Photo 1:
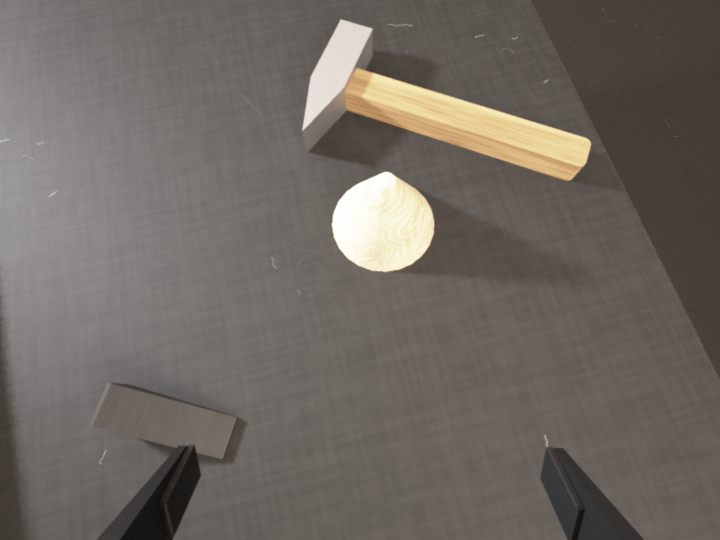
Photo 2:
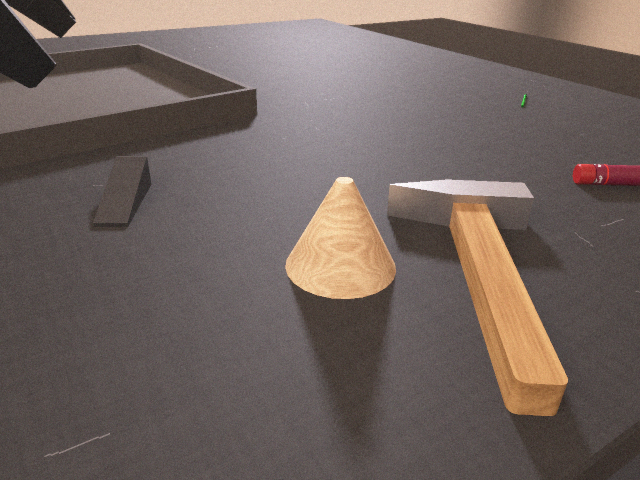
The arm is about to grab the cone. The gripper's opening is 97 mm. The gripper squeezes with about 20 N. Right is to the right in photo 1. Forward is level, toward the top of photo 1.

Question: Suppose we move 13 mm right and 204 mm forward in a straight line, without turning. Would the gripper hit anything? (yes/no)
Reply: no
